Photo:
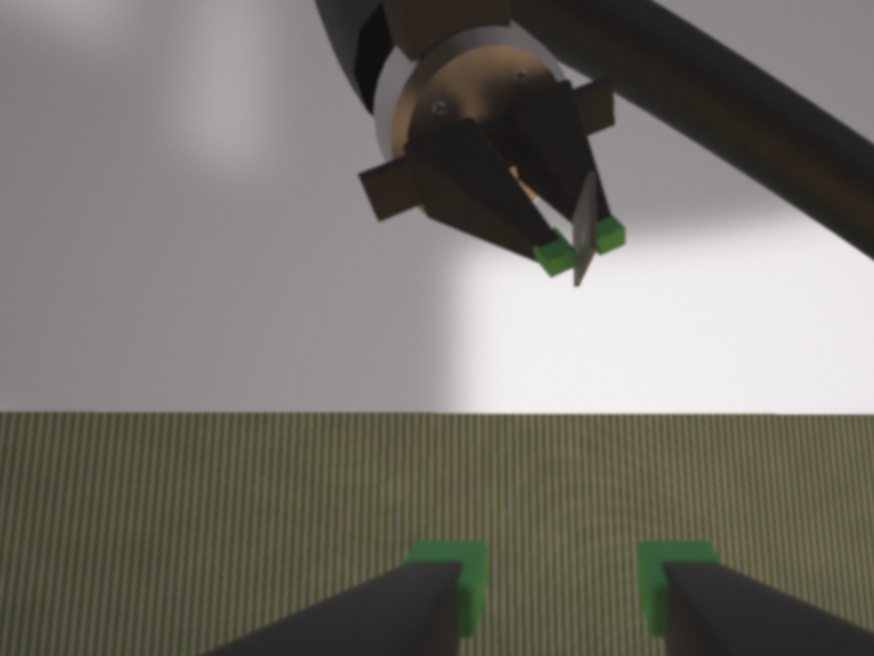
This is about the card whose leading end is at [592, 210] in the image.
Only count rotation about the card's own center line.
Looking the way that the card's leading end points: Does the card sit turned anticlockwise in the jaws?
yes

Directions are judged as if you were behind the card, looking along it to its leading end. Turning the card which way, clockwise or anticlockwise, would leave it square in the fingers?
clockwise

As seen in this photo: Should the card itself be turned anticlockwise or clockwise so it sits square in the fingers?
anticlockwise

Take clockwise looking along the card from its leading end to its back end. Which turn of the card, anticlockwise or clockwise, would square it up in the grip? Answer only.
anticlockwise
